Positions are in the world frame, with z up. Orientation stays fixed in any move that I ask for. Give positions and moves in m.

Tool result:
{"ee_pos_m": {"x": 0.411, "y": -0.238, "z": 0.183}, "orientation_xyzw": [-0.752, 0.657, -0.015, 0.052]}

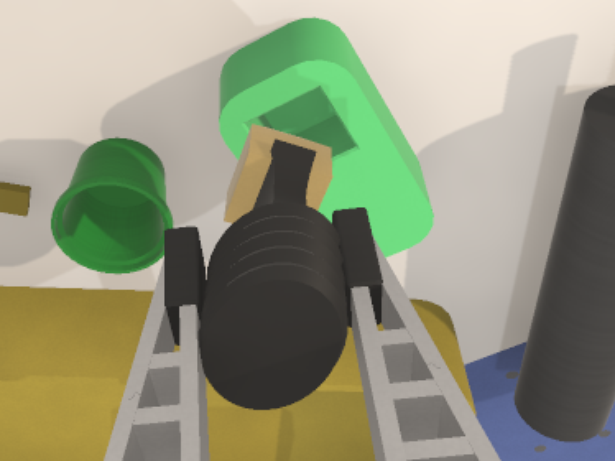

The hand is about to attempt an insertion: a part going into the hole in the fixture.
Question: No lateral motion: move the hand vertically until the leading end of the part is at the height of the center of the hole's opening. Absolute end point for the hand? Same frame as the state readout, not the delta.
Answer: {"x": 0.411, "y": -0.238, "z": 0.171}
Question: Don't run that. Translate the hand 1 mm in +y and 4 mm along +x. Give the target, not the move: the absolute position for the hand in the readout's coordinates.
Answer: {"x": 0.415, "y": -0.237, "z": 0.183}
